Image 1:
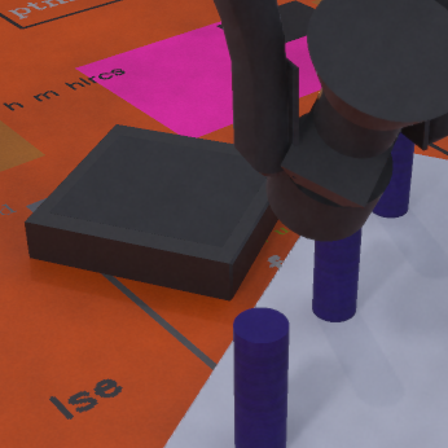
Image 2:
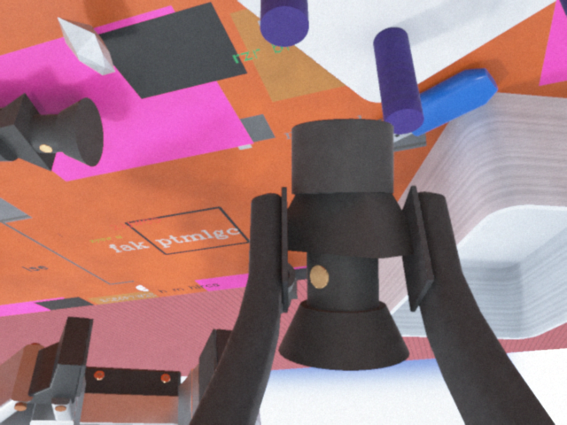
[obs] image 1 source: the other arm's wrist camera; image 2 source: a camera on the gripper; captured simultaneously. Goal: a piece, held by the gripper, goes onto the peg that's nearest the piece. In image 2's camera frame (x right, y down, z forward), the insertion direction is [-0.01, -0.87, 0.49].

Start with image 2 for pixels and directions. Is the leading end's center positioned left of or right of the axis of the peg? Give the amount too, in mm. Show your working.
Leading end at (341, 127), peg at (284, 27)
Gap along the axis ≈ 29.8 mm
Pushed straight on, it lands at (333, 29)
Its miss has a component of 48.8 px right
Scale that way ≈ 4.22 px/mm
Offset = 48.8 / 4.22 = 11.6 mm
Answer: 11.6 mm right
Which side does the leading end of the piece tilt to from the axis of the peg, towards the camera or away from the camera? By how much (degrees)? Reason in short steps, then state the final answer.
If it were straight, the piece would be seen about 51° from end-on
It's seen about 81° from end-on
Its rear end leans 81 - 51 = 30° away from the camera, so its leading end points towards the camera
Answer: 30° towards
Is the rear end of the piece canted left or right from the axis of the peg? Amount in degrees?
2° left
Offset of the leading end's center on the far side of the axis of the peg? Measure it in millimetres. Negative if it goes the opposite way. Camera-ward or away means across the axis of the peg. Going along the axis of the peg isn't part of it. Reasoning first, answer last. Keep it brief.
Image 2: leading end at (341, 127), peg at (284, 27)
Image 1: leading end at (319, 193), peg at (261, 324)
Let g be the gap along the axis, d the offset away from image 2's camera, and s the offset to the right in image 2
s ≈ 11.6 mm
In image 2 it looks 19.6 mm out along the axis: 0.64 g + 0.77 d - 0.06 s = 19.6
In image 1 it looks 25.5 mm out along the axis: 0.77 g - 0.56 d + 0.29 s = 25.5
Solving: g = 29.9 mm, d = 1.5 mm
Answer: 1.5
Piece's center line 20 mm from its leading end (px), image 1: (346, 139)
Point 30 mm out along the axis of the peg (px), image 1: (262, 203)
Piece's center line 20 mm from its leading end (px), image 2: (342, 223)
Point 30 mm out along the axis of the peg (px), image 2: (285, 126)
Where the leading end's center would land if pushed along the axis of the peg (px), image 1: (313, 313)
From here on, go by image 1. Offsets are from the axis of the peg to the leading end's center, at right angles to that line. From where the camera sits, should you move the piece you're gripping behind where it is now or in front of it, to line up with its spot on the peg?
In front
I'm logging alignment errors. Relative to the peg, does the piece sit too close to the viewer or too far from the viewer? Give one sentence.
It sits too far from the viewer.
